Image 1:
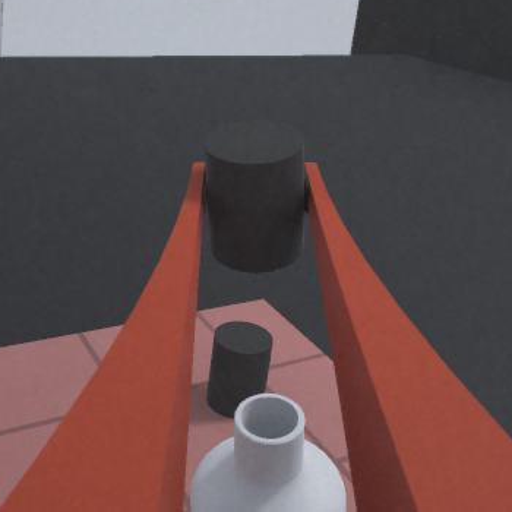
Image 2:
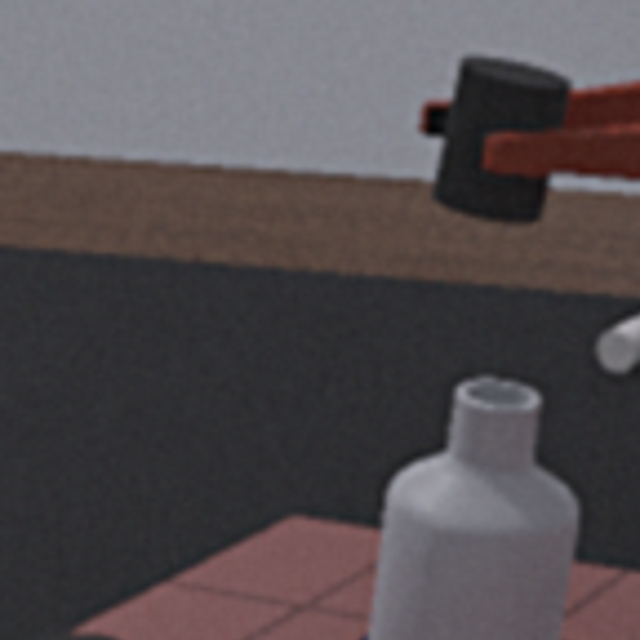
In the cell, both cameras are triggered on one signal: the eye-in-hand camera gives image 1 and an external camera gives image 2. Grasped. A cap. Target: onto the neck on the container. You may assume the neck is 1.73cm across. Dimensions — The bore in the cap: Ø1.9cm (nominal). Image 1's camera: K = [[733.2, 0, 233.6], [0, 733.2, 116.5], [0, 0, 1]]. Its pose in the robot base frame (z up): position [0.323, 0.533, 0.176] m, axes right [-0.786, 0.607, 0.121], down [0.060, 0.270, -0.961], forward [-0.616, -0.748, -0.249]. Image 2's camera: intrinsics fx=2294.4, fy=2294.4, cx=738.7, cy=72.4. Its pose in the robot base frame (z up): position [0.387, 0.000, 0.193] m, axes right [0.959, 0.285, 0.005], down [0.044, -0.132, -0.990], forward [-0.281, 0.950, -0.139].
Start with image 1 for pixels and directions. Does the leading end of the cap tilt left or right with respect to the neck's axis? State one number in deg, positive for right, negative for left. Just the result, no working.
2

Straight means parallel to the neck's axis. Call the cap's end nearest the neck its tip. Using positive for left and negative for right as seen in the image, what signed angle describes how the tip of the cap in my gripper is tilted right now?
-2°

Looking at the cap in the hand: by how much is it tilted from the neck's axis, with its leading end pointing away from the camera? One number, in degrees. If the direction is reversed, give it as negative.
4

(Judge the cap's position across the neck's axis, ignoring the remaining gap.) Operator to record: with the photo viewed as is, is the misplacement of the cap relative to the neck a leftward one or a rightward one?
Leftward

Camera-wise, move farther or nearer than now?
Nearer

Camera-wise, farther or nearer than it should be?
Farther
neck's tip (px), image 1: [269, 417]
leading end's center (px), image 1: [256, 245]
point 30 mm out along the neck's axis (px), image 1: [271, 312]
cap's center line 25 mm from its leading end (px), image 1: [254, 152]
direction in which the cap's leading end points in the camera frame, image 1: [0.03, 0.91, 0.41]
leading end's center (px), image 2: [486, 207]
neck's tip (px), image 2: [499, 394]
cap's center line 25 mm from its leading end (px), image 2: [513, 85]
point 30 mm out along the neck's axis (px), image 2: [518, 254]
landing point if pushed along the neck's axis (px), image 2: [459, 403]
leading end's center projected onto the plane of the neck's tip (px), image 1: [255, 386]

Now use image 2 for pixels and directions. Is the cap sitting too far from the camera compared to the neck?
No
